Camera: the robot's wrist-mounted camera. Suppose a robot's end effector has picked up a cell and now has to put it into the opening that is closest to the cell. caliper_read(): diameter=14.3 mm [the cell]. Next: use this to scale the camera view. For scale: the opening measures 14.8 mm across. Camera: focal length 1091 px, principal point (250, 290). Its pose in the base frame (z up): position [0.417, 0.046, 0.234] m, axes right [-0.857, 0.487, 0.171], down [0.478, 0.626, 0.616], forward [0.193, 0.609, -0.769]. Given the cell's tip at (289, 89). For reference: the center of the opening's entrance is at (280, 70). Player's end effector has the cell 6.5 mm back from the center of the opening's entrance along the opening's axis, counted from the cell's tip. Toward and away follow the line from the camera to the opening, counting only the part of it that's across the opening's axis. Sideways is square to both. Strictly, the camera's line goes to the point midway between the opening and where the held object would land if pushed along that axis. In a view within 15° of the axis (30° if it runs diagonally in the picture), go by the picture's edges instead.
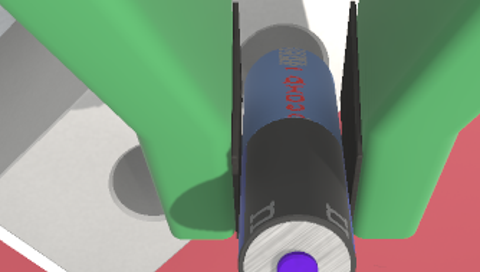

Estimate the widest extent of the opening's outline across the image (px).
92 px

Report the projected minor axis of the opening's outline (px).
80 px

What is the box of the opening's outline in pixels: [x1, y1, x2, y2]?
[235, 28, 324, 110]

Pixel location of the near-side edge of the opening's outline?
(264, 32)

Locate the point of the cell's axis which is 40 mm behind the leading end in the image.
(295, 223)

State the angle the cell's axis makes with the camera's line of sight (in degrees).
25 deg

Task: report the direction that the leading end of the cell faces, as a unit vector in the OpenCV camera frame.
[0.01, -0.58, 0.82]

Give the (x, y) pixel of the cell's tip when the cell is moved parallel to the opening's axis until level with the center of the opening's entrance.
(281, 70)

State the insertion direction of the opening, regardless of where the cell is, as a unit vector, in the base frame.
[0.00, 0.00, -1.00]

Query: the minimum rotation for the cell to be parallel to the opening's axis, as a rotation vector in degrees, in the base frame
[-8, -7, 0]

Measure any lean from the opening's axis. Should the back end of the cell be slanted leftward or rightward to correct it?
It should be slanted rightward.

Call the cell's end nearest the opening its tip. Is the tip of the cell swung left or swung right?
It's swung right.

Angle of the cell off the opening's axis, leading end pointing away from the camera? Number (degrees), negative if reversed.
7
